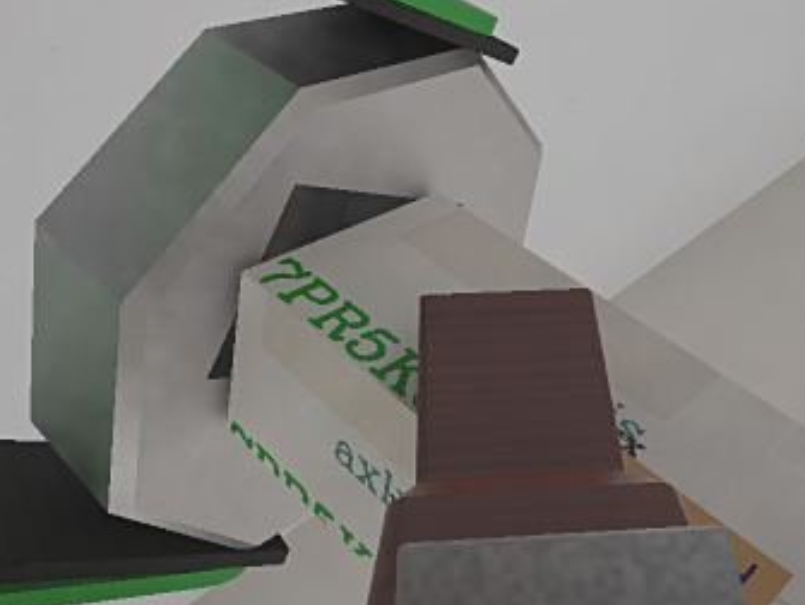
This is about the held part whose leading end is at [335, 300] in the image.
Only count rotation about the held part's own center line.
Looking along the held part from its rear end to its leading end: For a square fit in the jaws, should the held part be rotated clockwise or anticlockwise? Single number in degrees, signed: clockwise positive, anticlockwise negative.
-15

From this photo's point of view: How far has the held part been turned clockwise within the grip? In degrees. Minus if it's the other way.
15

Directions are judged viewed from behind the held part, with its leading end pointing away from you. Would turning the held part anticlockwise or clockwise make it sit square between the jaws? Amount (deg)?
Anticlockwise, 15°
